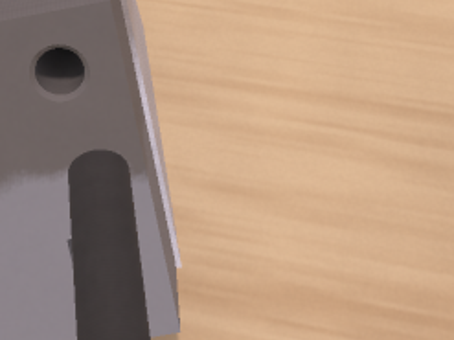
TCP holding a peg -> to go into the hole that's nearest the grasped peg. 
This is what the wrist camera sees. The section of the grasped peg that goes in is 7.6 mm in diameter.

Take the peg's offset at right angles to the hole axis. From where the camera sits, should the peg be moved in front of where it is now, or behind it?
behind

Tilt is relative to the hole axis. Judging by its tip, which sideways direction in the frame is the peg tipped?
Left

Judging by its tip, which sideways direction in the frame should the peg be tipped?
Right

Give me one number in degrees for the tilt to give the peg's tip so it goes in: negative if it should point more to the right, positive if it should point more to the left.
-7°

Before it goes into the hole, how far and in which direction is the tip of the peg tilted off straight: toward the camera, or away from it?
16° toward the camera

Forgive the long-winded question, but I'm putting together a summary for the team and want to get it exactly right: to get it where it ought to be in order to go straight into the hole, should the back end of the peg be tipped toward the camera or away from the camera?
Toward

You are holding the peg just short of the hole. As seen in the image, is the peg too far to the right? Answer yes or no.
Yes

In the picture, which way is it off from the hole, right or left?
right
